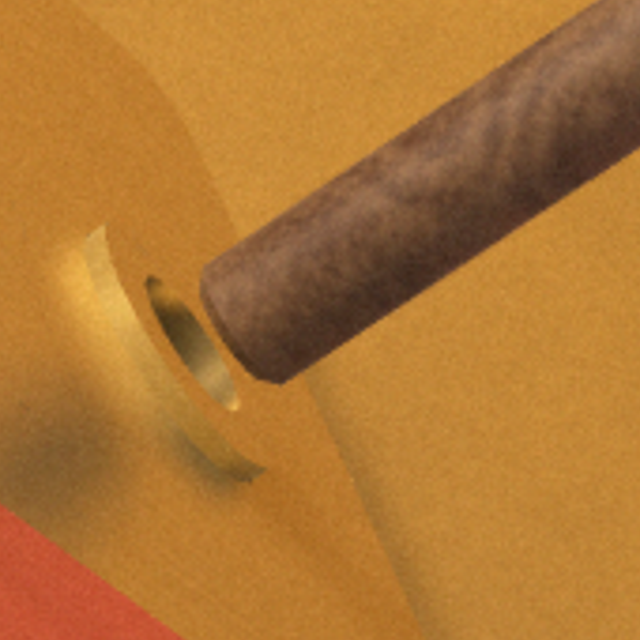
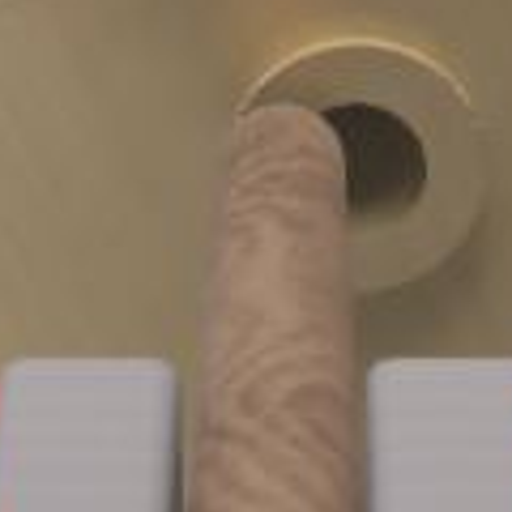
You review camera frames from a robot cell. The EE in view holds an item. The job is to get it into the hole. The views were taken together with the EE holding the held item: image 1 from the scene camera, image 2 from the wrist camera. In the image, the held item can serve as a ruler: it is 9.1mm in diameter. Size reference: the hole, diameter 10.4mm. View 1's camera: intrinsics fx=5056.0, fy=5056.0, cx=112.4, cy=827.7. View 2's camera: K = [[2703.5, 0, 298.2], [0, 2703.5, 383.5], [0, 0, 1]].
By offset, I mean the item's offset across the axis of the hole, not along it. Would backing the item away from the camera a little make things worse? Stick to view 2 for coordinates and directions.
No
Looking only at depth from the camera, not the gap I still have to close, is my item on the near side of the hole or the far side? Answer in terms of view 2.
It's on the near side.
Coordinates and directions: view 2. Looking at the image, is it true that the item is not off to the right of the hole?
Yes
